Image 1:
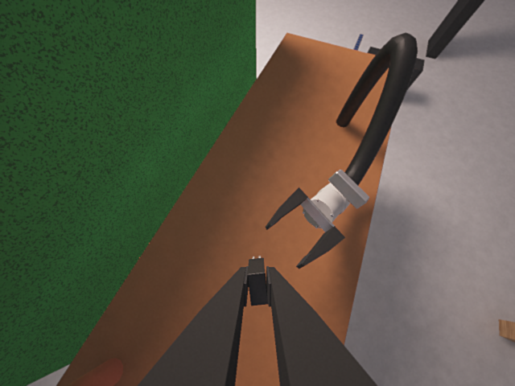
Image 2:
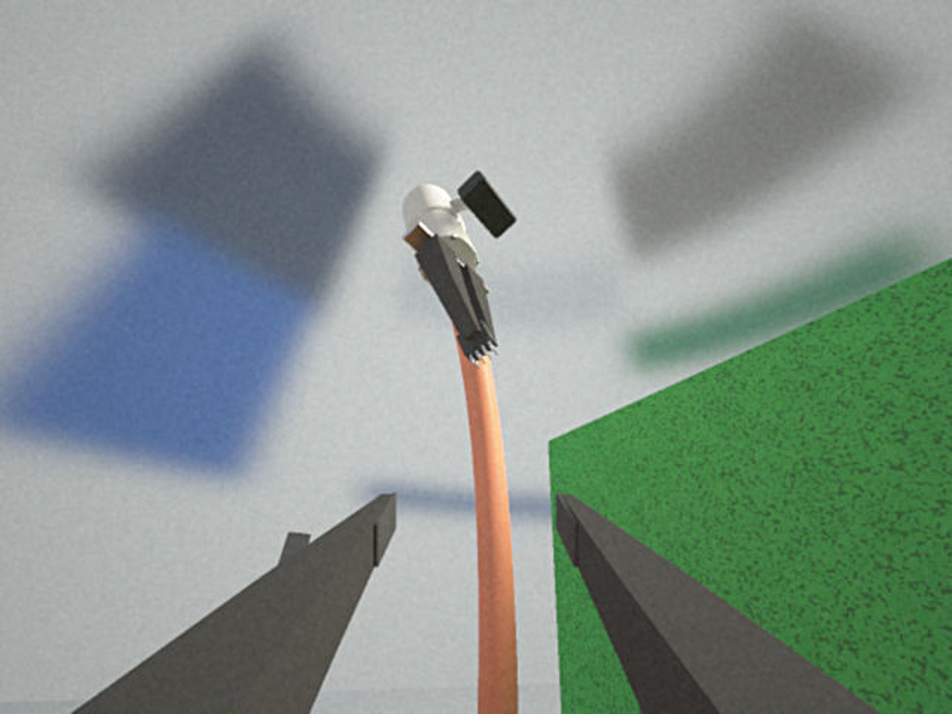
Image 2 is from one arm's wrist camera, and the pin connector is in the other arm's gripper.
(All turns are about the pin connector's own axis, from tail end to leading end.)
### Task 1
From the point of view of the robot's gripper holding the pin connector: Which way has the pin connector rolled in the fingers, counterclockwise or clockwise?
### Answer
Counterclockwise
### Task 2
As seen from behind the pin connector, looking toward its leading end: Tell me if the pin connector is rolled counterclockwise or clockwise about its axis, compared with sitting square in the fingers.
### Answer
Counterclockwise
